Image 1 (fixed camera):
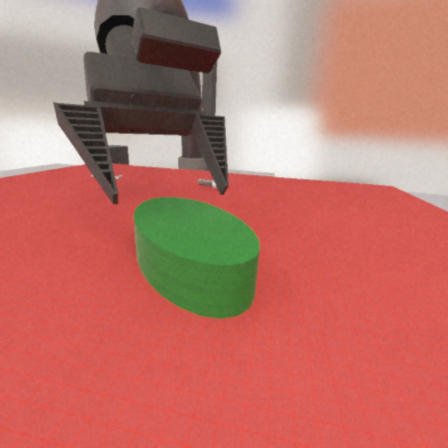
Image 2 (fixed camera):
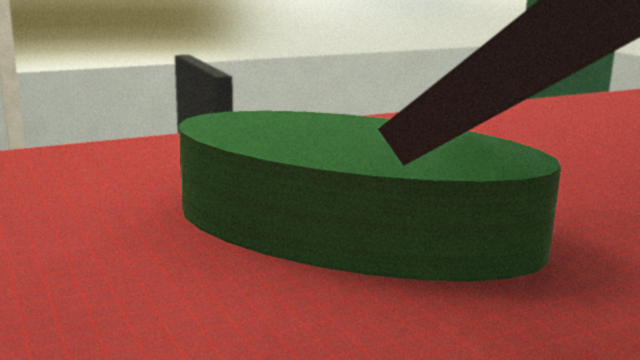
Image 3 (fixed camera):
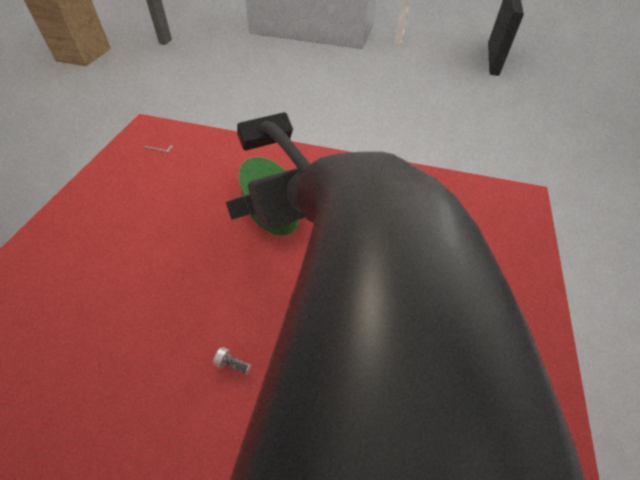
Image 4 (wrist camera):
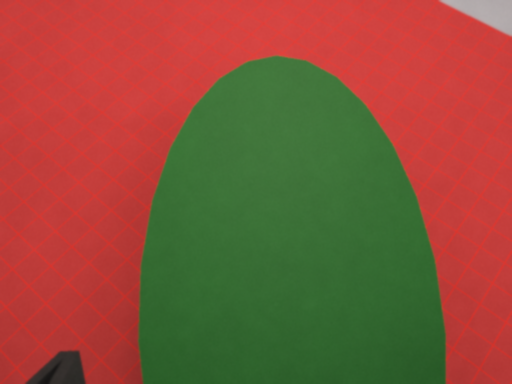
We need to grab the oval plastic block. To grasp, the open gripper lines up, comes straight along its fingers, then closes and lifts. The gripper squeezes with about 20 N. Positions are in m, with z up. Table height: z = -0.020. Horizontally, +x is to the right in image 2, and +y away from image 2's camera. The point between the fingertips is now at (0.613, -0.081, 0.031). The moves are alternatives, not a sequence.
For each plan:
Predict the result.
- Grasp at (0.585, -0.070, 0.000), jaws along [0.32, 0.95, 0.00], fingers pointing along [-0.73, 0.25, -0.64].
It's held firmly, and lifts cleanly.
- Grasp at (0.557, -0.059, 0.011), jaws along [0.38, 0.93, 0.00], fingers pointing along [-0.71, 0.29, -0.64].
It's held firmly, and lifts cleanly.
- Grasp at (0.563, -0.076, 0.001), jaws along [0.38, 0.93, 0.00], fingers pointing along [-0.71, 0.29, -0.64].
A finger hits the oval plastic block on the way in.
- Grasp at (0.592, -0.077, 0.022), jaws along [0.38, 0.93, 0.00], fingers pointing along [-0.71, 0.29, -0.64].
It slips out as the fingers close.
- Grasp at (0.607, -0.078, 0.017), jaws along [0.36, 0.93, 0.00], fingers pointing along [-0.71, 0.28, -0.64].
It's held firmly, and lifts cleanly.
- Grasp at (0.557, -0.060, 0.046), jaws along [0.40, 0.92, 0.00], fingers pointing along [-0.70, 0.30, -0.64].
The fingers miss it, and close on air.
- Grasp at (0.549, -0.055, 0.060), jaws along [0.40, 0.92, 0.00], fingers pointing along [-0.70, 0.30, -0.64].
The fingers miss it, and close on air.
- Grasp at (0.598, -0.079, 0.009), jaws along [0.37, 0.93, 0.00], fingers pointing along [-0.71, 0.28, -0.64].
It's held firmly, and lifts cleanly.
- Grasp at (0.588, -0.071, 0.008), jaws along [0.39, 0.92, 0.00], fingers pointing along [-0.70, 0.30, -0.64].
It's held firmly, and lifts cleanly.
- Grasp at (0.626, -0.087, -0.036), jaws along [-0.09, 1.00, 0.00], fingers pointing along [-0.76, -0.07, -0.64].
A finger hits the table on the way in.
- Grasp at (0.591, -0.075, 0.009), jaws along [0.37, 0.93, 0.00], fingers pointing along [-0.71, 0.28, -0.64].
It's held firmly, and lifts cleanly.
